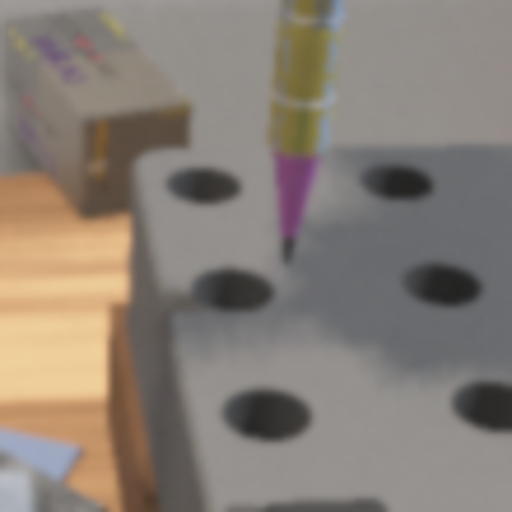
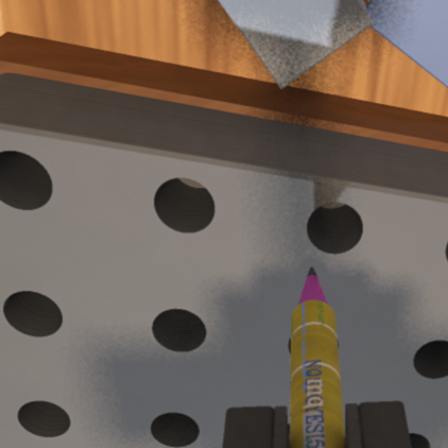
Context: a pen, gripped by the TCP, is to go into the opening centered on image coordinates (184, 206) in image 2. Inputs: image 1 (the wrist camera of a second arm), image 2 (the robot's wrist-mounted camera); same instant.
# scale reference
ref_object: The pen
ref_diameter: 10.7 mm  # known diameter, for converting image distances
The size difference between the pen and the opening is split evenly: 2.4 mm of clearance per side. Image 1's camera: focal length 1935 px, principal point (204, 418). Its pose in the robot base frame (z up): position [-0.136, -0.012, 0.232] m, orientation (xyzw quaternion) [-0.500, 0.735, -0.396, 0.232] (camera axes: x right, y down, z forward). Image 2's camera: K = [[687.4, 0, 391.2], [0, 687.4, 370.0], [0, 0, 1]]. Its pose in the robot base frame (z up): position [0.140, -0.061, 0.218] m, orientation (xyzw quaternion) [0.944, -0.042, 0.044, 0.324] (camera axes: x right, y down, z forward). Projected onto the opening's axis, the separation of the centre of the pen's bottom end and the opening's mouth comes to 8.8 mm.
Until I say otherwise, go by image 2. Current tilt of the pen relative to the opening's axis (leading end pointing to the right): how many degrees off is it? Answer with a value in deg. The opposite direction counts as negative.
0
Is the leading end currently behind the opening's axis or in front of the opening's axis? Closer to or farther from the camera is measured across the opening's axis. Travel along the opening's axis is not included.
Behind
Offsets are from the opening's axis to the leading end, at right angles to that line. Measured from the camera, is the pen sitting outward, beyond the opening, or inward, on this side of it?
Outward
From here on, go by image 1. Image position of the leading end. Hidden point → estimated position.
(285, 262)
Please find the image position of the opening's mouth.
(267, 414)
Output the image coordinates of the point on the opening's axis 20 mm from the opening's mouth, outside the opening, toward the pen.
(276, 314)
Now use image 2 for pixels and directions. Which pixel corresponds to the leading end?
(311, 268)
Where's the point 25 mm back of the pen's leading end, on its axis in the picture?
(313, 320)
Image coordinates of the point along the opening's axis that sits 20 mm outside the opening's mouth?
(174, 241)
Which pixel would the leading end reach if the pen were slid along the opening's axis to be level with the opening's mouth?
(311, 253)
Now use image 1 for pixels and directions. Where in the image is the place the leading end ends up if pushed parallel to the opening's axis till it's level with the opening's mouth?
(282, 304)
